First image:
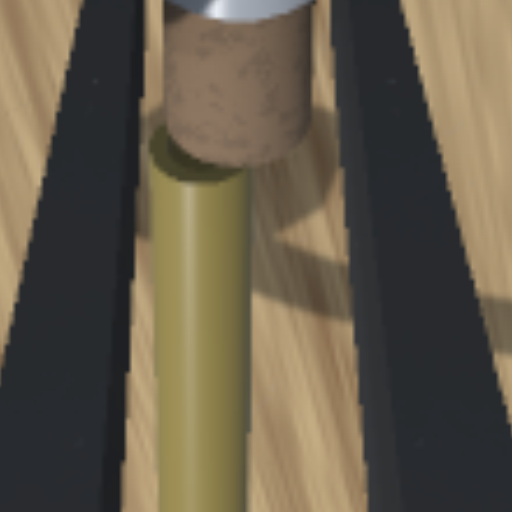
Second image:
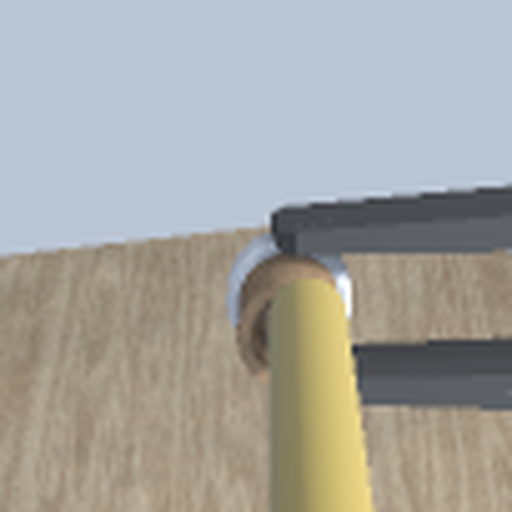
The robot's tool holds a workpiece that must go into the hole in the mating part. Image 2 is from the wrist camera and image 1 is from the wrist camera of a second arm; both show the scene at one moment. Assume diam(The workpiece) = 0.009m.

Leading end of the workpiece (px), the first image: (201, 146)
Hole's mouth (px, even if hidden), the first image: (237, 112)
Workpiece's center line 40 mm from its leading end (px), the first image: (203, 450)
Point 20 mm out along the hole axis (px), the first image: (236, 274)
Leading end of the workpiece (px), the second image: (307, 315)
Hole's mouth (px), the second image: (290, 337)
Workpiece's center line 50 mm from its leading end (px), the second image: (317, 450)
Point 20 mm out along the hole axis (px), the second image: (292, 385)
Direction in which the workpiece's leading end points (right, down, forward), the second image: [-0.01, -0.24, 0.97]
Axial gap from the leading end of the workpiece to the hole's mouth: 2.0 mm
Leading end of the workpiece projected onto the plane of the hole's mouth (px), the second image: (307, 311)
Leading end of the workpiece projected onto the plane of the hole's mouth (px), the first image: (201, 129)
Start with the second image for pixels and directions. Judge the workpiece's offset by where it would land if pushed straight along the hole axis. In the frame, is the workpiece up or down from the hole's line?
It's up from the line in the frame.
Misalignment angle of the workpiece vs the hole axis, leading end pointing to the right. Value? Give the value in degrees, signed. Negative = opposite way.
0
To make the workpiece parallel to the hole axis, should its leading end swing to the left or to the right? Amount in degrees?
0°
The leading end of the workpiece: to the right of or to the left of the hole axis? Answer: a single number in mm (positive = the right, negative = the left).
2.0
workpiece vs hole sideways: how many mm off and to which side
2.0 mm, right
